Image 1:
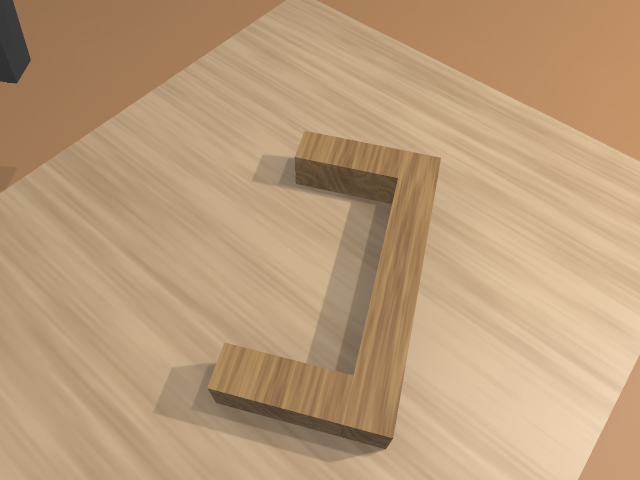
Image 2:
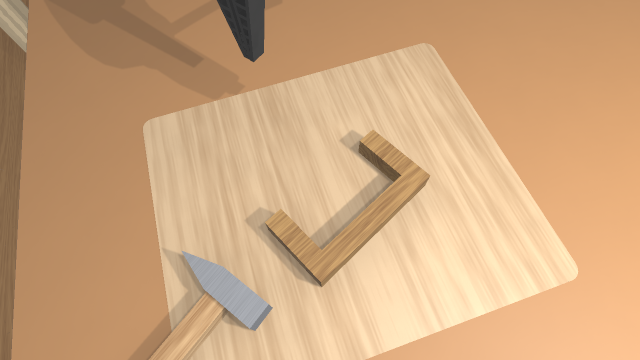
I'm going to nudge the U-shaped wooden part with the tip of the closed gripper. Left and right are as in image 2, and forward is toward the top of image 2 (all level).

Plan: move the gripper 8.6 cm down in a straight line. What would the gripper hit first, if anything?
The table
